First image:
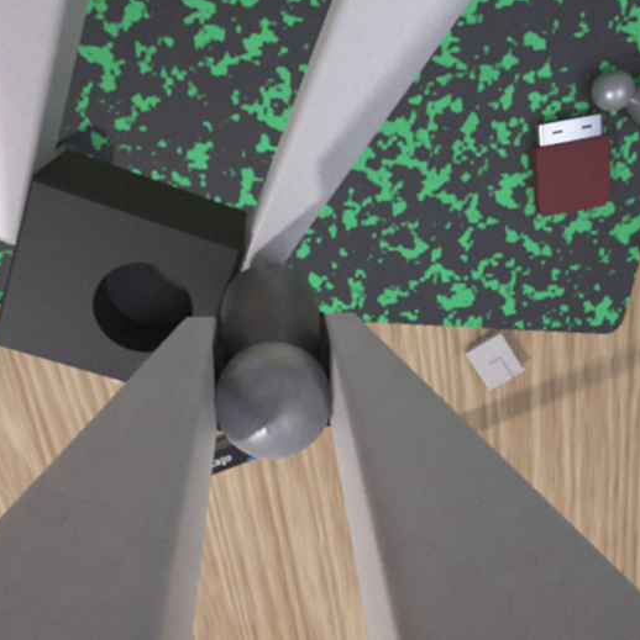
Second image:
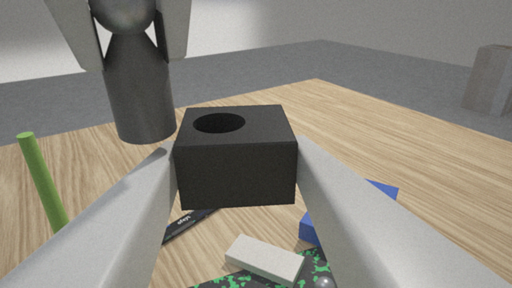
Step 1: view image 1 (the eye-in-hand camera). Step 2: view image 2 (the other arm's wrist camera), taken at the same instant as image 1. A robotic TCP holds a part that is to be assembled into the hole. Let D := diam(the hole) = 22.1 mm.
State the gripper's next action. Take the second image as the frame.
Tilt the part's back end 4° away from the viewer, pivoting on its leading end. Shift the part 27.8 mm to the right and 6.1 mm away from the viewer. Then slide it straight in.
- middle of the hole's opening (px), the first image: [143, 308]
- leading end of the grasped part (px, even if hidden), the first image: [270, 308]
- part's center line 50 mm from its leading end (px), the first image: [273, 415]
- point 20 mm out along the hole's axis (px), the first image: [126, 349]
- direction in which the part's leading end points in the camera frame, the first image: [-0.08, -0.34, 0.94]
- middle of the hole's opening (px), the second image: [219, 122]
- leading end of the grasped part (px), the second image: [148, 130]
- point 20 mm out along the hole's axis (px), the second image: [215, 75]
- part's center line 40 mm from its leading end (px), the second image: [126, 19]
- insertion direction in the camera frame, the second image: [0.01, 0.89, 0.46]
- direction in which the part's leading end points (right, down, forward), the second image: [-0.01, 0.85, 0.52]
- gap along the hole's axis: 2.2 mm
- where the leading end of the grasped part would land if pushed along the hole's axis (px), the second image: [149, 136]
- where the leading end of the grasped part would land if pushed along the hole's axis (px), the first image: [270, 304]
